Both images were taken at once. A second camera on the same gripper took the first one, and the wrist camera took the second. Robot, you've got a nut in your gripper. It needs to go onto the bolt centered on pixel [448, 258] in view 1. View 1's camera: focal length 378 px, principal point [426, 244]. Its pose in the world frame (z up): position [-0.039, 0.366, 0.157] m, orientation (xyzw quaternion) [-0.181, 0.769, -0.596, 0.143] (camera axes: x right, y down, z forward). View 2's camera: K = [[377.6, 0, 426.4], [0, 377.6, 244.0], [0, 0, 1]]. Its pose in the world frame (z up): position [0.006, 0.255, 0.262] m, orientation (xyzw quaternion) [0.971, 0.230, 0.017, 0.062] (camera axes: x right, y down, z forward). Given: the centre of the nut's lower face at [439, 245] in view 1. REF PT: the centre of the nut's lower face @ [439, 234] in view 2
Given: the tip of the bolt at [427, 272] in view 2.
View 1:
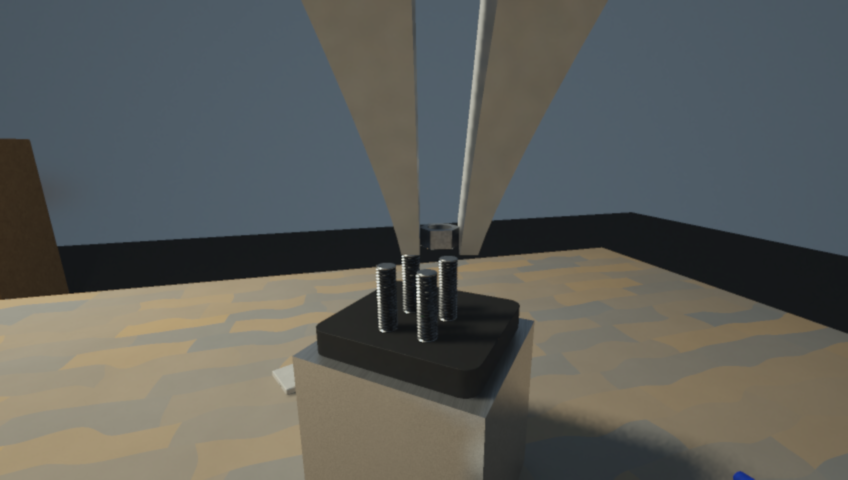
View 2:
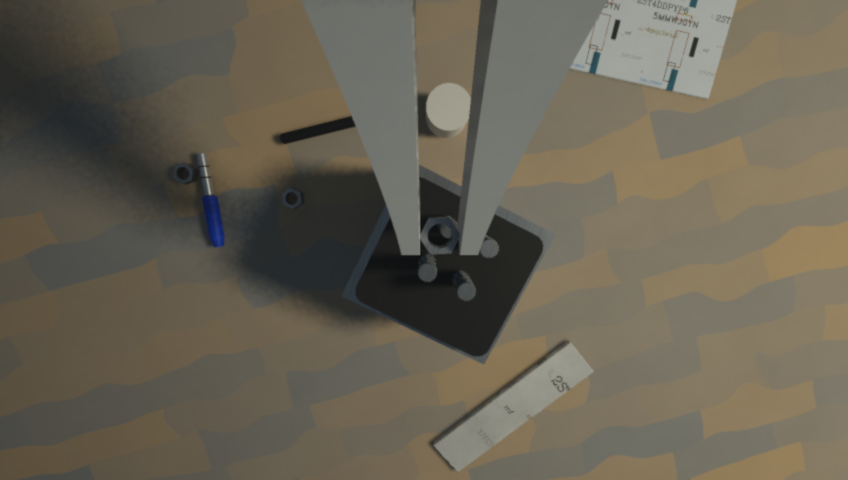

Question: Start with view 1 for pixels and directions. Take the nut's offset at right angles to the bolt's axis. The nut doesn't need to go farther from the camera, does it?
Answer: Yes, it does.

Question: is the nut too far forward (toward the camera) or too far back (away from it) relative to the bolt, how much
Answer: too far forward, 16.8 mm

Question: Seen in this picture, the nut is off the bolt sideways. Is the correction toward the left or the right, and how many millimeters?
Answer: Toward the right, 3.6 mm

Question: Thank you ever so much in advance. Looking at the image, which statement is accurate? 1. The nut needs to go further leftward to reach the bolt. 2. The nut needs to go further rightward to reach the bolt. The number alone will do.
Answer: 2

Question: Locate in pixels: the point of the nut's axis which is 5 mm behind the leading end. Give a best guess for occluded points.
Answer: [439, 231]

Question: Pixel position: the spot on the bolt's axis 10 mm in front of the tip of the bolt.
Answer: [448, 234]

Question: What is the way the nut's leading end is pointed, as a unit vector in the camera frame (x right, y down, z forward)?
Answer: [0.00, 0.97, 0.25]

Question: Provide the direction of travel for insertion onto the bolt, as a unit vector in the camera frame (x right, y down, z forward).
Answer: [0.00, 0.97, 0.25]

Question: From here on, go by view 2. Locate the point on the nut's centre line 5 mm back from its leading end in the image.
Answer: [439, 235]

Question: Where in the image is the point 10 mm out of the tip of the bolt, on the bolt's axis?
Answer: [427, 277]

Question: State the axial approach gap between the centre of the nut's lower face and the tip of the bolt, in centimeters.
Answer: 0.99 cm

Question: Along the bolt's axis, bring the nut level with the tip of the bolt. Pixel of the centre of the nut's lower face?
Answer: [438, 231]

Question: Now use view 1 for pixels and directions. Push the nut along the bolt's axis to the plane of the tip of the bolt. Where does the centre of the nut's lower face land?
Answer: [439, 271]
